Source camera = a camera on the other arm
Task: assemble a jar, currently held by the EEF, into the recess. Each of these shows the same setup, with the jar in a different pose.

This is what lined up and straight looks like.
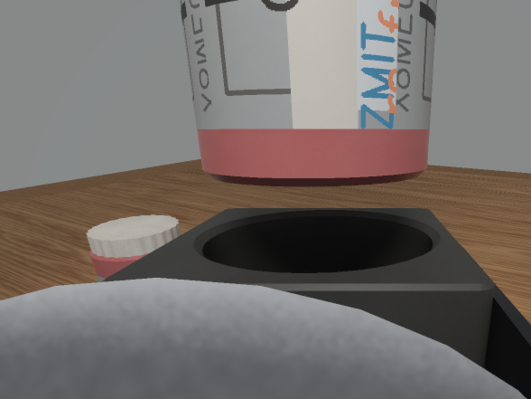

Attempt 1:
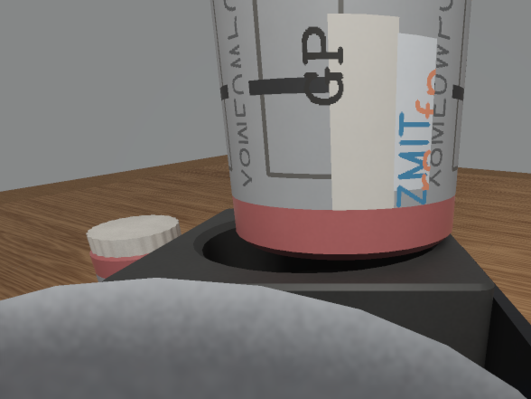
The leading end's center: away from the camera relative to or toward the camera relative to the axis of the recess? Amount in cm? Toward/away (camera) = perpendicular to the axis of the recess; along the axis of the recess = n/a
Toward, 0.27 cm

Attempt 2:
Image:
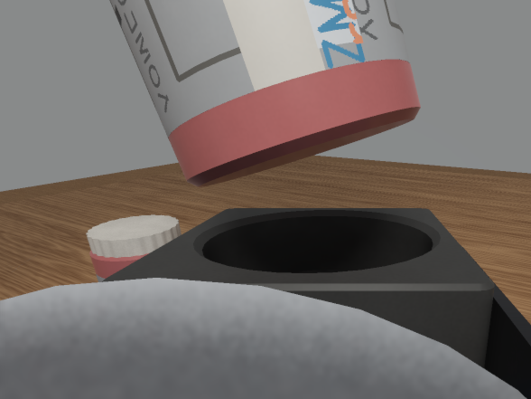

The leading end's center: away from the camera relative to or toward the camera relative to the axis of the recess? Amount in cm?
Toward, 0.73 cm

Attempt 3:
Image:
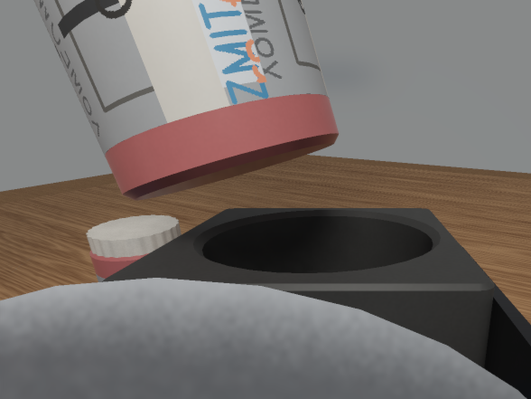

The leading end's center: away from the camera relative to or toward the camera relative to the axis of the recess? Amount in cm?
Away, 0.69 cm

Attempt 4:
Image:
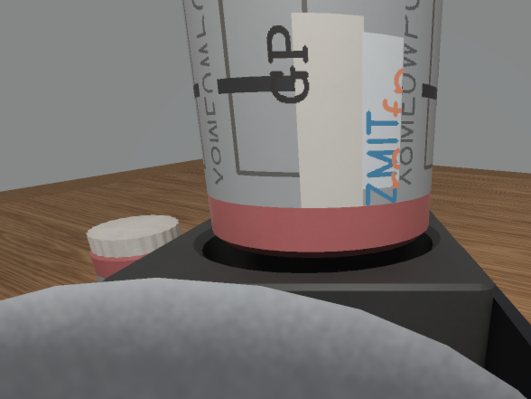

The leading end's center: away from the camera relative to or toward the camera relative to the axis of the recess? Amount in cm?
Toward, 0.15 cm

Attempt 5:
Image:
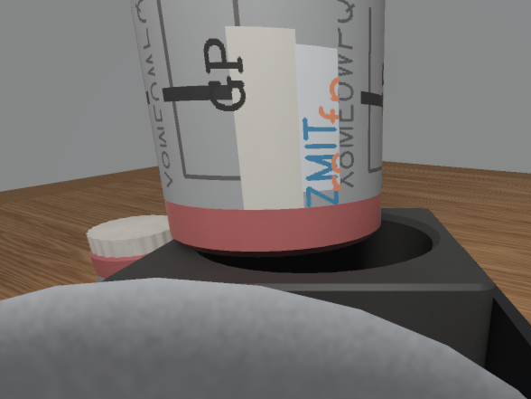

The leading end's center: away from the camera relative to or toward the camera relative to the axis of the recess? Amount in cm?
Away, 0.47 cm
